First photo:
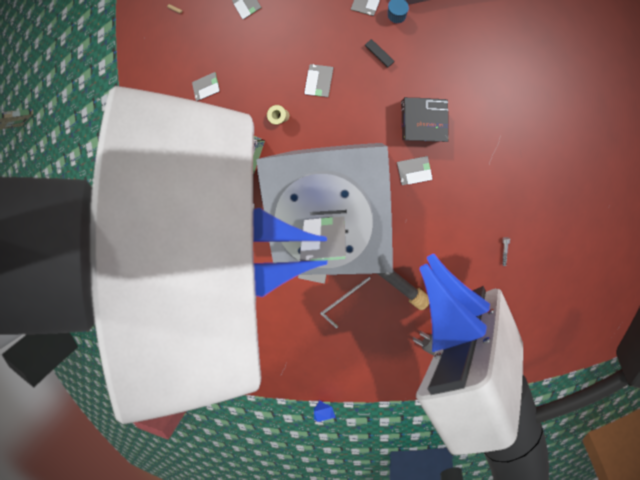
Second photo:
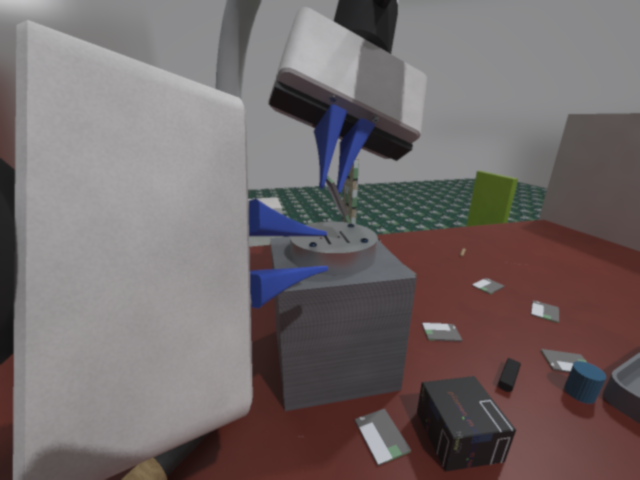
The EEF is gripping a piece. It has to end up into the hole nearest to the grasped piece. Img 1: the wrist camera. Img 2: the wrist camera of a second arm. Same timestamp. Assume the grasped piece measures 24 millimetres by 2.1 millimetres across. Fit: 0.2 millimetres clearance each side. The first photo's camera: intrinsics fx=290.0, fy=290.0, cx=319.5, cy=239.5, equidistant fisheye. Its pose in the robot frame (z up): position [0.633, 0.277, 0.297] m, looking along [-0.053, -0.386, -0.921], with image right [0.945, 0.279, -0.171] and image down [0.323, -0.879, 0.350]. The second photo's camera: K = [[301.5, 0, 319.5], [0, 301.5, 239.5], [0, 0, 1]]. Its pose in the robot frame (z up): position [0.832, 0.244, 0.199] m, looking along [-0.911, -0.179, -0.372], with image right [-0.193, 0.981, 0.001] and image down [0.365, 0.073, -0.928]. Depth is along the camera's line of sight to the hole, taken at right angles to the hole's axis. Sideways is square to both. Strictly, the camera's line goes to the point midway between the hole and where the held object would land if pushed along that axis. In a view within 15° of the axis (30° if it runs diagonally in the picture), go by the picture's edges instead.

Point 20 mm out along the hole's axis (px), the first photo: (323, 221)
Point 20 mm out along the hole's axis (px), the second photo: (344, 210)
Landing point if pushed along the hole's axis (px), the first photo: (328, 212)
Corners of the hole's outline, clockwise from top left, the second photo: (338, 231), (341, 231), (350, 242), (347, 243)

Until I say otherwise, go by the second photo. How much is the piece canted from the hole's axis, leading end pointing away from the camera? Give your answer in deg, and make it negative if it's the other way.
+12
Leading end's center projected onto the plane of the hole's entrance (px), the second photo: (344, 236)
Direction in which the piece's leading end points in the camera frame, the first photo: [0.04, -0.70, 0.71]

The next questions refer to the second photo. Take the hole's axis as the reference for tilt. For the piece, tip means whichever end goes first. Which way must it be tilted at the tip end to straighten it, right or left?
left

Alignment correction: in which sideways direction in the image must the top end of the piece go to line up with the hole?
Right
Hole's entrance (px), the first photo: (328, 212)
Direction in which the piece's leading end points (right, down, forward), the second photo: [0.39, 0.79, 0.48]
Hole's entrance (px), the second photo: (344, 236)
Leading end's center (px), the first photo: (324, 219)
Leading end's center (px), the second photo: (344, 216)
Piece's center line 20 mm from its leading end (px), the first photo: (323, 243)
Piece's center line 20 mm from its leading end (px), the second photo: (334, 193)
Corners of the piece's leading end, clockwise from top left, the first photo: (304, 220), (344, 216), (344, 218), (305, 222)

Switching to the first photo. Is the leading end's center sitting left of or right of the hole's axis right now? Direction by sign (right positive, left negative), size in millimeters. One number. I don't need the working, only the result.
0.0

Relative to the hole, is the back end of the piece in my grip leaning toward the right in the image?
Yes
